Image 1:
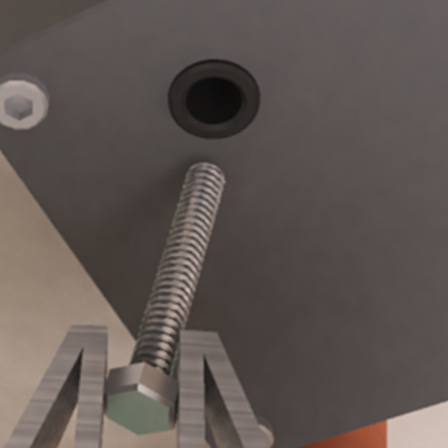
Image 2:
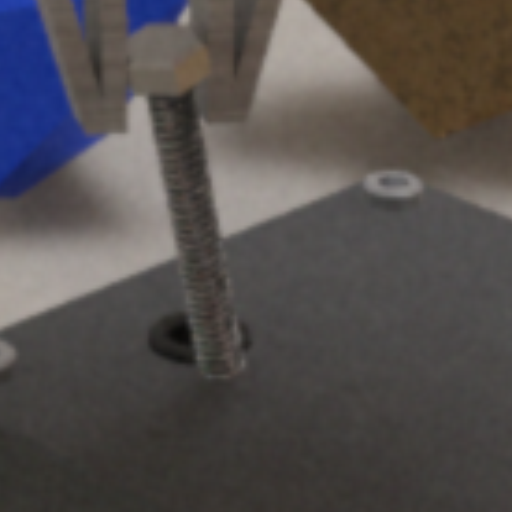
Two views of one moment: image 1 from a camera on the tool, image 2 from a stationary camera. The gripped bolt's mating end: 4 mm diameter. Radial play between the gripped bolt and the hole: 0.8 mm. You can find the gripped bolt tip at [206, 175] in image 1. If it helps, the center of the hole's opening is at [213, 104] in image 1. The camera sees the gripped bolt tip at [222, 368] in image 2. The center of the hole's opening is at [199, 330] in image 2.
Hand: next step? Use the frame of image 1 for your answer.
Tilt the gripped bolt's rear end 12 deg to the right and 6 deg nearer to the camera, pivoting on its tip. Shift the gripped bolt 0.9 mm to the right and 8.4 mm nearer to the camera. Then push it straight in.

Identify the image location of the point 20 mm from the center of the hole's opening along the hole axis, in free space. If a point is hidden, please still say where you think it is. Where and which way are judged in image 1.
[217, 230]

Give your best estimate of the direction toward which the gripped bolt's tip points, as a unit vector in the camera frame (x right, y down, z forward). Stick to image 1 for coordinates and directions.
[0.29, -0.65, 0.70]

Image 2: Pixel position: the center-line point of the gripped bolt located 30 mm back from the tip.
[162, 53]

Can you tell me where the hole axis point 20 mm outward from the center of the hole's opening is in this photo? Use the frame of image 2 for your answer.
[199, 112]

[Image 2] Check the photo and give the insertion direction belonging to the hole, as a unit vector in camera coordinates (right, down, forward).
[-0.03, 0.81, 0.58]

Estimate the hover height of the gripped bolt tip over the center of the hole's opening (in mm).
0.5 mm

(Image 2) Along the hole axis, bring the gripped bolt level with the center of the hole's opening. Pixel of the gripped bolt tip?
[222, 373]

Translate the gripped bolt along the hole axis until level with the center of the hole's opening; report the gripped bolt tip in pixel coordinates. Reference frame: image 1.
[206, 172]

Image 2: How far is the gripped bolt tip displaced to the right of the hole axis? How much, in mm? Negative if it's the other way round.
2.0

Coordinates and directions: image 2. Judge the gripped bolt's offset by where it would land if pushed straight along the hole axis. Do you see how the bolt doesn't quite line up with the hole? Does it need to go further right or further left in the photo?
It needs to go further left.
